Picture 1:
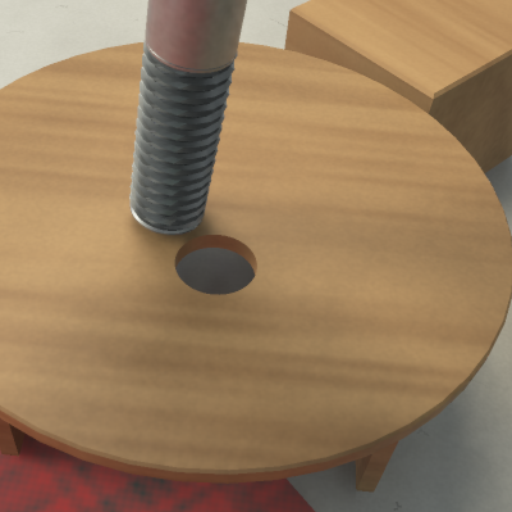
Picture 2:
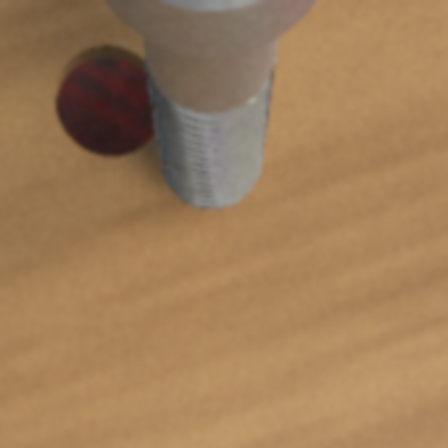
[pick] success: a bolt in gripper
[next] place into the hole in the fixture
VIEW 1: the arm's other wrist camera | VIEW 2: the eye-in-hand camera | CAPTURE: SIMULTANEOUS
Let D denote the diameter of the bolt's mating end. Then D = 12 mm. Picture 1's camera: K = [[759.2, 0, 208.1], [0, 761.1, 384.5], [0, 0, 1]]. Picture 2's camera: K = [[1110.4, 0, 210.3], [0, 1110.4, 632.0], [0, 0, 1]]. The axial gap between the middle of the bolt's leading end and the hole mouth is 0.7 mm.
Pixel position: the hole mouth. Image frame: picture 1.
(216, 263)

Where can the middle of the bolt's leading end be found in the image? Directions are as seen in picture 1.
(166, 209)

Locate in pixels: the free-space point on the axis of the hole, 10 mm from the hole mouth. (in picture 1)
(220, 212)

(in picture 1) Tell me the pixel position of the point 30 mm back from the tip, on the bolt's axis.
(193, 29)

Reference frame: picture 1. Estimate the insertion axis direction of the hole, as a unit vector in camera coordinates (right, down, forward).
[-0.05, 0.57, 0.82]

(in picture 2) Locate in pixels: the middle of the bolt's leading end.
(210, 158)

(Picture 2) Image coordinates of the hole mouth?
(109, 101)

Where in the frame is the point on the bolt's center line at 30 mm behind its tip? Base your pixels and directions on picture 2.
(210, 36)

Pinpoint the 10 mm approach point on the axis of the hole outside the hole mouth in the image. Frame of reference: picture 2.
(111, 59)

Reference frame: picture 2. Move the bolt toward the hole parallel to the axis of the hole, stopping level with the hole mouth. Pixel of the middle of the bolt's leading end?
(210, 161)

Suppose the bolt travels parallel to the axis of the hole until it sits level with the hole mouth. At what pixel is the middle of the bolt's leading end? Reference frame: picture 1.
(166, 213)

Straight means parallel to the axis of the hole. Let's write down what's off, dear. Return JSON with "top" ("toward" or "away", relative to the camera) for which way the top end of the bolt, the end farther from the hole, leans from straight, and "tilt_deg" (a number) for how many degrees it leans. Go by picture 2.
{"top": "toward", "tilt_deg": 2}

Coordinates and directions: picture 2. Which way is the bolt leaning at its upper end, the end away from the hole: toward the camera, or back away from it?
Toward the camera

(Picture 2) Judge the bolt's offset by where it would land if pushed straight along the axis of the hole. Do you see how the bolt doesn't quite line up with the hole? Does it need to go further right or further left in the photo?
It needs to go further left.

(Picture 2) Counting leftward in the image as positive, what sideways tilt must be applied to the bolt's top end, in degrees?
-6°

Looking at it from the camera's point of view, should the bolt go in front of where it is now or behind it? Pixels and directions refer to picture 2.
behind

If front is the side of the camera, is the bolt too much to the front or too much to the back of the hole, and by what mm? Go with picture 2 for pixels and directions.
Too much to the front, 4 mm.
